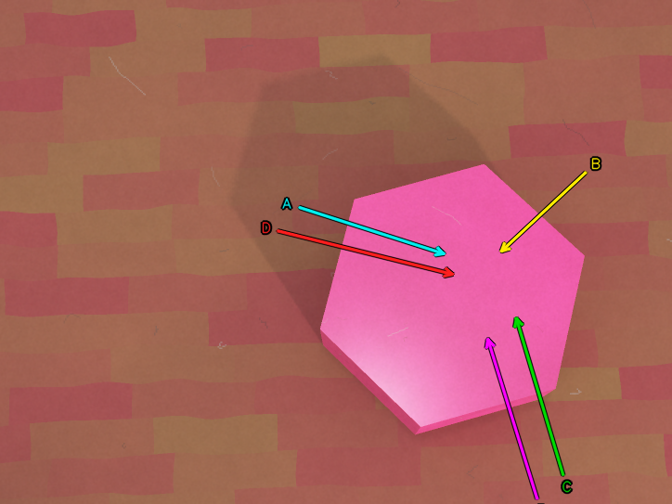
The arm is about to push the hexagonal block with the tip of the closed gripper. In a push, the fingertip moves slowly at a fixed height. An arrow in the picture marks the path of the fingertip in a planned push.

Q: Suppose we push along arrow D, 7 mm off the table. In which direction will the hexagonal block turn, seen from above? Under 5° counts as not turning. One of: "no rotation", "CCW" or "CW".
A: CW
